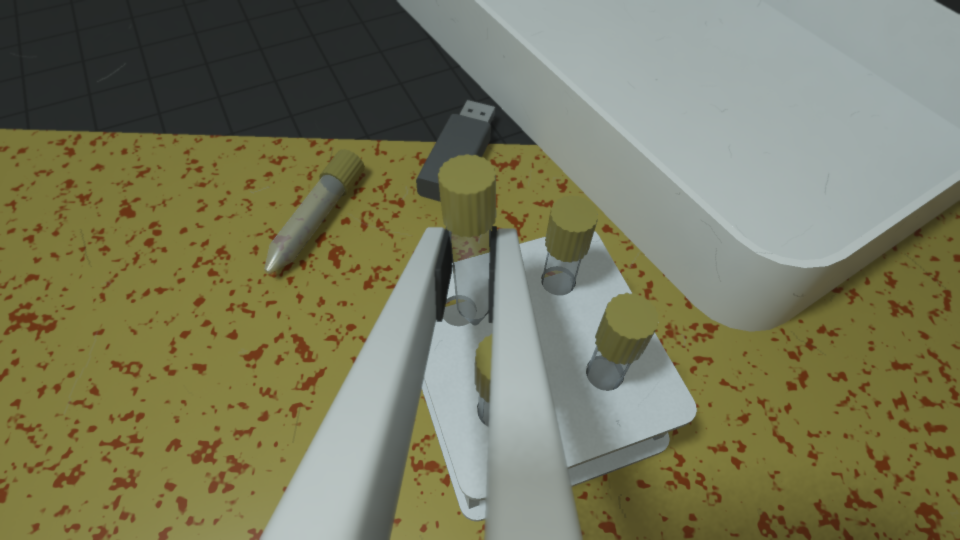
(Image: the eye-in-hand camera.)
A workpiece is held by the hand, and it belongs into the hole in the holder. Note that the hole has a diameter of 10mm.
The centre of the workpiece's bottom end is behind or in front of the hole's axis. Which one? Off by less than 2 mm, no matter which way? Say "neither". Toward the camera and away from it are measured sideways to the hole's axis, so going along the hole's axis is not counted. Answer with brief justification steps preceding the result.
Lower end at [475, 321], hole at [458, 310]
Gap along the axis ≈ 0.3 mm
Pushed straight in, it lands at [475, 322]
Its miss has a component of 12.0 px toward the viewer
Scale that way ≈ 3.18 px/mm
Offset = 12.0 / 3.18 = 3.8 mm
So: In front
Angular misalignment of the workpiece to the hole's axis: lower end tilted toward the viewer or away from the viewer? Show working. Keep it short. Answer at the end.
Lower end at [475, 321]
50 mm back along its center line: [467, 189]
If it were straight, that would be at [478, 203]
The difference has a component of 14.2 px away from the viewer
At about 3.73 px/mm, that's 14.2 / 3.73 = 3.8 mm
Its upper end leans asin(3.8 / 50) = 4° that way, so its lower end points toward the viewer
So: Toward
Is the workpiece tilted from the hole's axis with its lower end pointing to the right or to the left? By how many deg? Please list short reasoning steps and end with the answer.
Lower end at [475, 321]
50 mm back along its center line: [467, 189]
If it were straight, that would be at [478, 203]
The difference has a component of 10.0 px to the left
At about 4.88 px/mm, that's 10.0 / 4.88 = 2.0 mm
Its upper end leans asin(2.0 / 50) = 2° that way, so its lower end points to the right
So: 2° right
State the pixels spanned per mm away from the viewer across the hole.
3.1
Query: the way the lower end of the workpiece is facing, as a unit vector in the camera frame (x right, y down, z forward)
[0.02, 0.62, 0.79]
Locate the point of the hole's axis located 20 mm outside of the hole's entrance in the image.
[457, 270]
